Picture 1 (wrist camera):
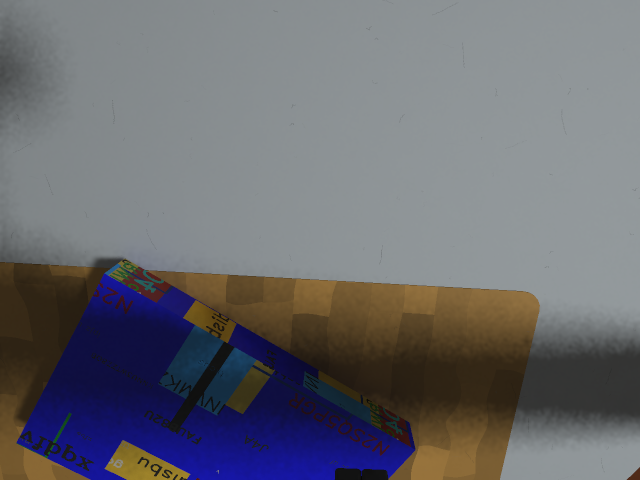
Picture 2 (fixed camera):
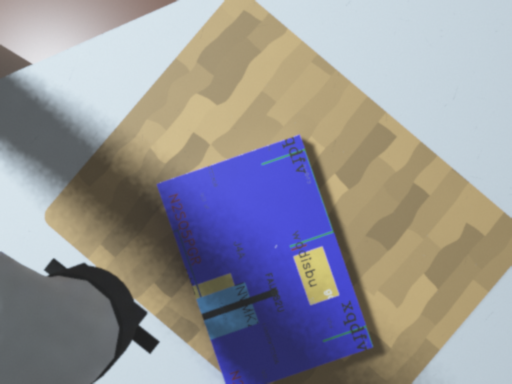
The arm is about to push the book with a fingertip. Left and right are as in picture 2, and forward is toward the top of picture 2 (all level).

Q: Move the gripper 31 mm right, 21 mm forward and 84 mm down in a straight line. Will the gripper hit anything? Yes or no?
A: No
